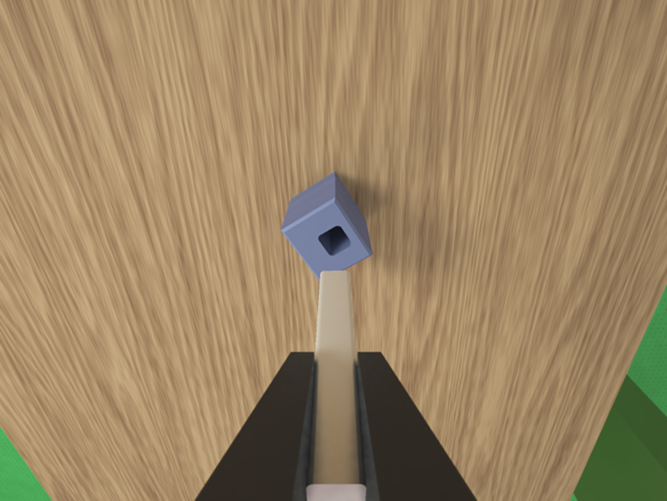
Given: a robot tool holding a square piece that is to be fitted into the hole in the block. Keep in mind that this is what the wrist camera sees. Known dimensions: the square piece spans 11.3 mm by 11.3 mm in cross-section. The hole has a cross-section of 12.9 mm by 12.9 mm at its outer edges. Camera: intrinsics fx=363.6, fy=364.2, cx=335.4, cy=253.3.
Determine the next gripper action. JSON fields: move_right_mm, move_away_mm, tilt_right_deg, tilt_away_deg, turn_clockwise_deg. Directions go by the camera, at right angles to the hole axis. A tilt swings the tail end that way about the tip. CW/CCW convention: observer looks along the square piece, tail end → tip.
{"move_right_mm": -0.1, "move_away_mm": 0.4, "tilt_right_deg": 0, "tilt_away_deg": 0, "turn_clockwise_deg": -32}
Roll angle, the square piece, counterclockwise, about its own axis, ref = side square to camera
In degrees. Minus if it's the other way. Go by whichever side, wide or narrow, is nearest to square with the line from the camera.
0
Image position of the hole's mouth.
(334, 241)
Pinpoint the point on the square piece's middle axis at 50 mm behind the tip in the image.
(335, 384)
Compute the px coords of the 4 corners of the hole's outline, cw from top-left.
(316, 237), (339, 223), (353, 244), (330, 257)
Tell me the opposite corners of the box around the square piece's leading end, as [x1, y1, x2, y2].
[320, 270, 350, 295]
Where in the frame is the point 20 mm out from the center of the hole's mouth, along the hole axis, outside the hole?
(334, 260)
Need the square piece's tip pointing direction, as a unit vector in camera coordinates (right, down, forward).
[0.00, -0.46, 0.89]
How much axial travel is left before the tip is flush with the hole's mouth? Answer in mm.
39.0 mm
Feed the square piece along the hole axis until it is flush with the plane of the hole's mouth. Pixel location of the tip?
(335, 240)
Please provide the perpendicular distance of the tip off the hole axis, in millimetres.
0.5 mm
